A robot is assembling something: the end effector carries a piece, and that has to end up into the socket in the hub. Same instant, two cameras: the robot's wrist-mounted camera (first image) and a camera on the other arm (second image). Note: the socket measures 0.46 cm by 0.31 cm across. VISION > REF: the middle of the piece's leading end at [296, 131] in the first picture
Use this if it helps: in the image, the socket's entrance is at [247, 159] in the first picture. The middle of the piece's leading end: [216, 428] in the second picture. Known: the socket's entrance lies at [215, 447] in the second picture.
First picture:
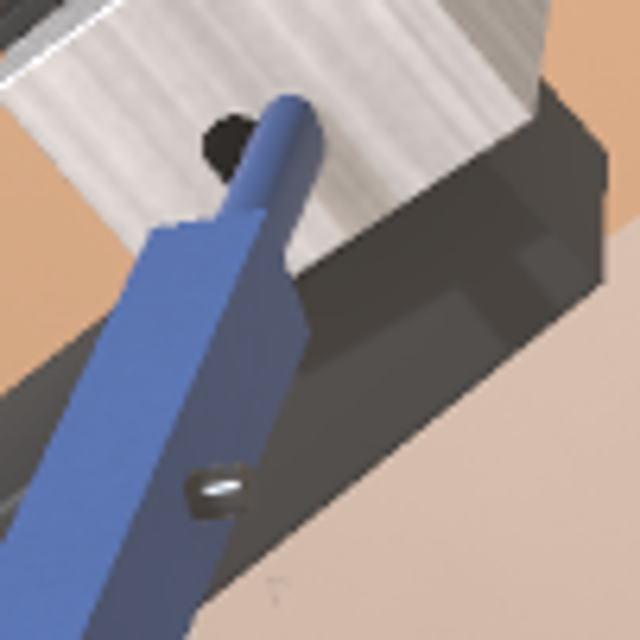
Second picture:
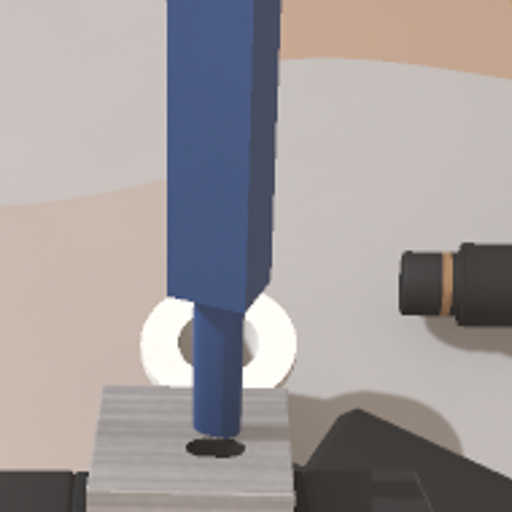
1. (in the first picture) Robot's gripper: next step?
Tilt the piece's rear end 5 deg right and 6 deg to the near side, pivoting on its tip. Turn it 22 deg counterclockwise, as seen from its rear end. Shift the piece 2 mm left and 2 mm to the far side. Then guide it straight in.
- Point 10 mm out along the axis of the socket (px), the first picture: [220, 260]
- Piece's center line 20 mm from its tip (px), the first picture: [190, 374]
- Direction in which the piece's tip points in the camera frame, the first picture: [0.32, -0.61, 0.73]
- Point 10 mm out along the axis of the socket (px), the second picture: [217, 329]
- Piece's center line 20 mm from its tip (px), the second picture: [220, 201]
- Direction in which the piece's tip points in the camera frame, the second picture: [0.01, 0.82, 0.57]
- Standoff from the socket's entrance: 0 mm
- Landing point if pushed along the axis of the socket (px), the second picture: [216, 432]
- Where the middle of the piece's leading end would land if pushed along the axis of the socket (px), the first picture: [297, 127]
